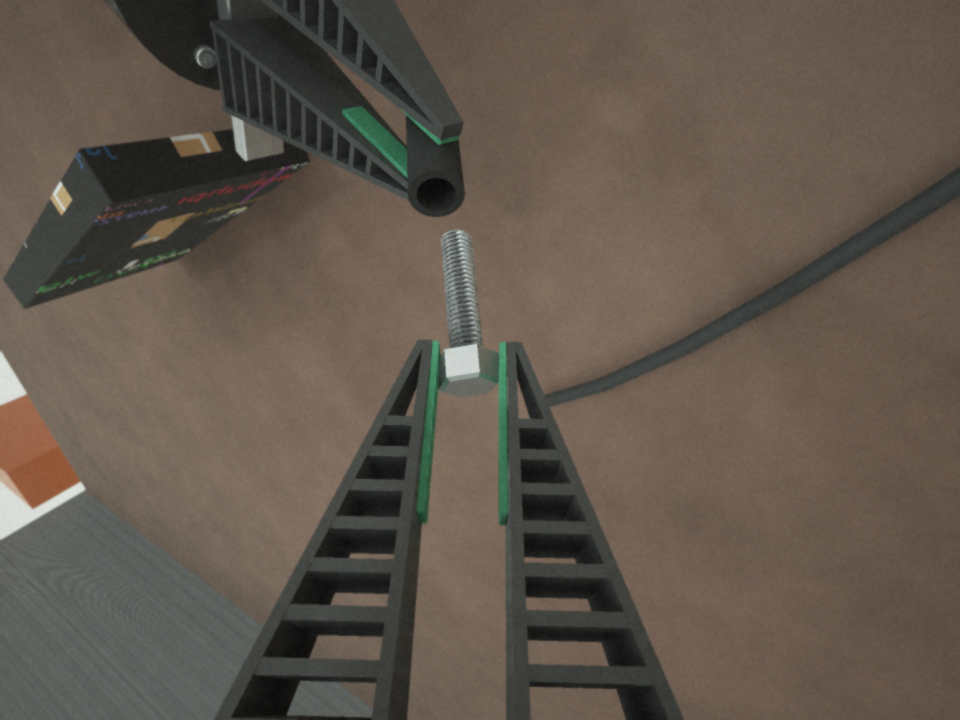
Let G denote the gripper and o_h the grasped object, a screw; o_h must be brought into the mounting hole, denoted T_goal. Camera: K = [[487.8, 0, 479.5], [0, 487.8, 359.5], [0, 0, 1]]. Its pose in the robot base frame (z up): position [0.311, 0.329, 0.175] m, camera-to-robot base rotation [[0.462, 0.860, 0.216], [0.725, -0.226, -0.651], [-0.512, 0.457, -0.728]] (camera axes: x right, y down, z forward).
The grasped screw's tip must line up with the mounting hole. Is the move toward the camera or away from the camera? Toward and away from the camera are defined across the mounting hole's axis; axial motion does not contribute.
Toward
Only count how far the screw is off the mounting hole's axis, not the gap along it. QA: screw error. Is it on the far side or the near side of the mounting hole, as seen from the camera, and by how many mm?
Far side, 8.0 mm
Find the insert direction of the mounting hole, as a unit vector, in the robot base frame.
[-0.65, -0.22, -0.72]
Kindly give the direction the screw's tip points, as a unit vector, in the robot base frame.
[-0.74, -0.13, -0.66]
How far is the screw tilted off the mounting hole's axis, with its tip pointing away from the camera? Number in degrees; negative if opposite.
-8
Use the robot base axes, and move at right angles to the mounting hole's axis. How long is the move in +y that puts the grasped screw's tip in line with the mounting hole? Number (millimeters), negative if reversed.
3.2
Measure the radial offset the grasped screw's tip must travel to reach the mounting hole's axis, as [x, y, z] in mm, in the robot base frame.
[-6.4, 3.2, 4.8]
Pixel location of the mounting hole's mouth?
(436, 194)
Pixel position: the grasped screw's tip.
(456, 238)
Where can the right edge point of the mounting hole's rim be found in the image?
(456, 193)
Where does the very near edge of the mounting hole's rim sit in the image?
(434, 178)
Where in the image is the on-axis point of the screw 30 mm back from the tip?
(469, 383)
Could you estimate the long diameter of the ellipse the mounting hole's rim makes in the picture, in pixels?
40 px
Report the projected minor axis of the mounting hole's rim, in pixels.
32 px
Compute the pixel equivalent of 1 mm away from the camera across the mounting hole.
4.5
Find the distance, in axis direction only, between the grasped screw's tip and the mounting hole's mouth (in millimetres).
3.1 mm
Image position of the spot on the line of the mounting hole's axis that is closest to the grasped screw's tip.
(437, 206)
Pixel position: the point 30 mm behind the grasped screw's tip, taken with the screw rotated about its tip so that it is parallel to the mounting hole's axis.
(468, 372)
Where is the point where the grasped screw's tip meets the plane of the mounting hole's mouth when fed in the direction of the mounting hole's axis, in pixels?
(455, 227)
